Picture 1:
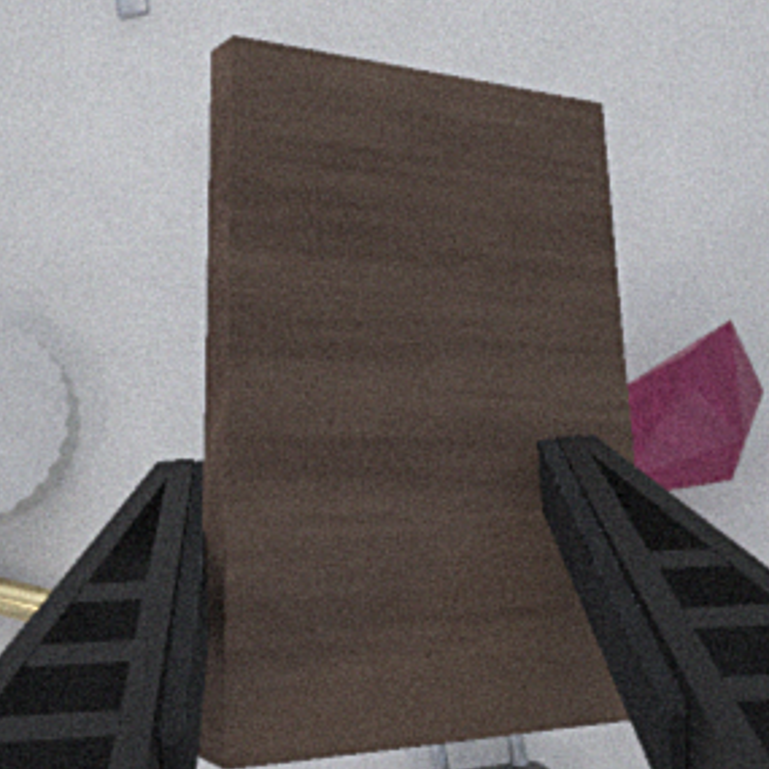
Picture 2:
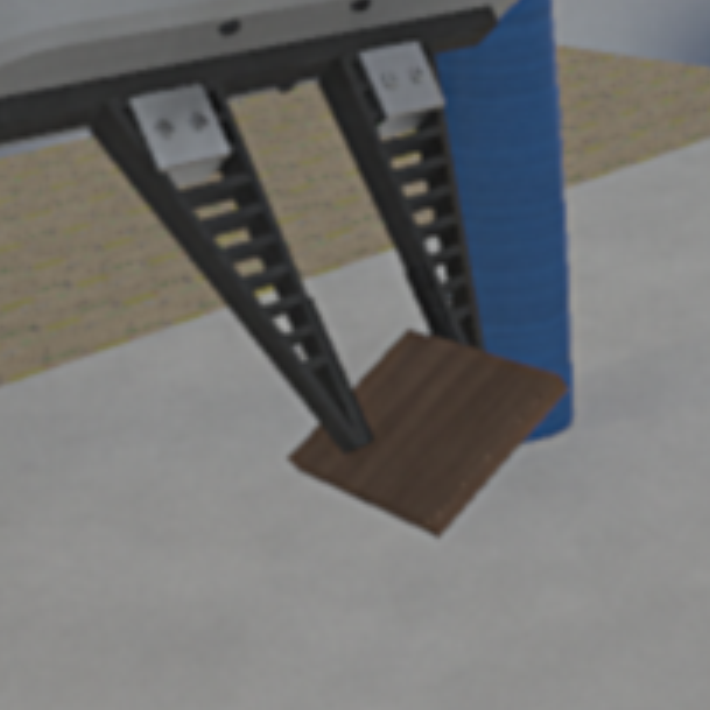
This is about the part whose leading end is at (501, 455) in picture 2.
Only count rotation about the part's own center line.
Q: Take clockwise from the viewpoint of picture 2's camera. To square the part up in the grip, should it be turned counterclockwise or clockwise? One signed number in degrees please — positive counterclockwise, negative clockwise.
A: -30
